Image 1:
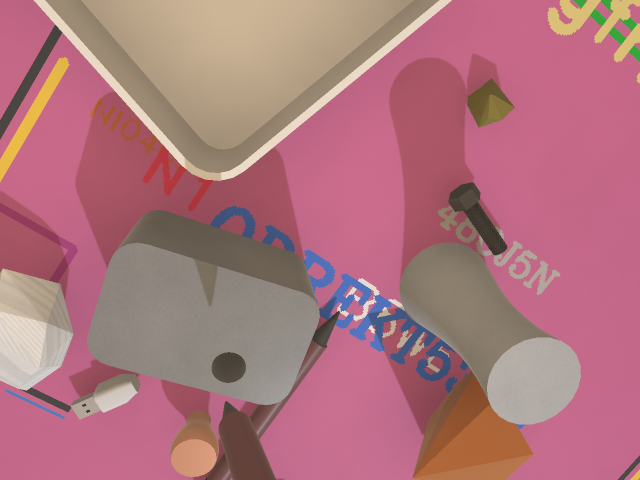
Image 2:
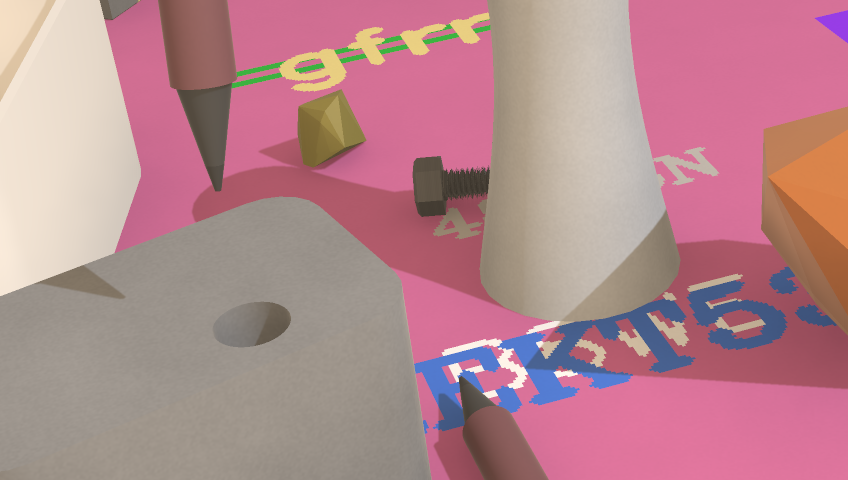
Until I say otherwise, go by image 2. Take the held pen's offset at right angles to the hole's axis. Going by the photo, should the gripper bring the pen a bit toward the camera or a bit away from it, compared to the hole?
A bit toward the camera, 0.8 mm.
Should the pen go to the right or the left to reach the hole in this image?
The right
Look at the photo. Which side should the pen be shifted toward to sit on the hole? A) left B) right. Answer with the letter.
B
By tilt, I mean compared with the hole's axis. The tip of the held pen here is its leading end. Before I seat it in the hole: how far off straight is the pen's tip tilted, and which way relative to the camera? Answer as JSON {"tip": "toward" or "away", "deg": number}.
{"tip": "toward", "deg": 12}
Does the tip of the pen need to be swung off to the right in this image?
Yes.
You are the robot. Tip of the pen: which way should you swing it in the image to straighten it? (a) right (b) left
a
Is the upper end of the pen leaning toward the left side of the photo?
No
